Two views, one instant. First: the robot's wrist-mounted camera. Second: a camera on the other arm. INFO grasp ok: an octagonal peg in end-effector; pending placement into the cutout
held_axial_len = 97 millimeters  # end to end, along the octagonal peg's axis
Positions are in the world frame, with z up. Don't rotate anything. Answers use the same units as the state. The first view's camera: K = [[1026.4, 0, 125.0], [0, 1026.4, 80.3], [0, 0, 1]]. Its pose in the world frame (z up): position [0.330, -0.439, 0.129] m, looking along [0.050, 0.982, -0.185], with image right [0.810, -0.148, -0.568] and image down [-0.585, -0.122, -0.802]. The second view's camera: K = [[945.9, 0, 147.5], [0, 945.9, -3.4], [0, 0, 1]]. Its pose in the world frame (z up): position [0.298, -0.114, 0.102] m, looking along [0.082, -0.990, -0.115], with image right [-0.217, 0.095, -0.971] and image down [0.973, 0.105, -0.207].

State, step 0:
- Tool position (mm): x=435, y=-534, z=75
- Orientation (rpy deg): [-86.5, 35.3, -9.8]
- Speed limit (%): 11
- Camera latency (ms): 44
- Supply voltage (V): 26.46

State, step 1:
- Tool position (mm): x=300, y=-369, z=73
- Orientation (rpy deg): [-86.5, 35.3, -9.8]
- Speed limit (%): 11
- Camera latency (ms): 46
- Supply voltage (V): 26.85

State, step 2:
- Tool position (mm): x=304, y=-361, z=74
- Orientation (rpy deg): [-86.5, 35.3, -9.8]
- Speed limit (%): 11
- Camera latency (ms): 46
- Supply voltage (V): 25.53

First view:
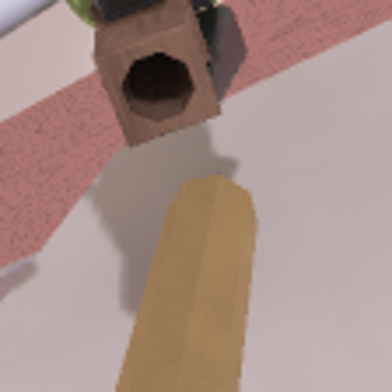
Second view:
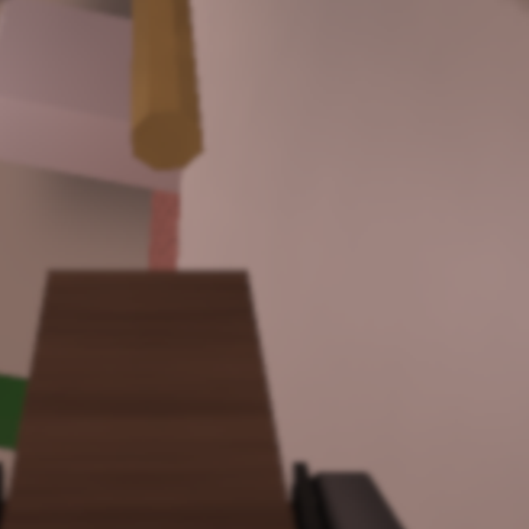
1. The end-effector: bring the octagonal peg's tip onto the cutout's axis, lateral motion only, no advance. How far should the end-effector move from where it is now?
x=-4, y=1, z=5
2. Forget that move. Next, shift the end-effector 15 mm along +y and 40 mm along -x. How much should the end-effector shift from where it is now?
x=-40, y=15, z=0
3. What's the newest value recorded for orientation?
[-86.5, 35.3, -9.8]
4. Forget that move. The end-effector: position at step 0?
x=435, y=-534, z=75
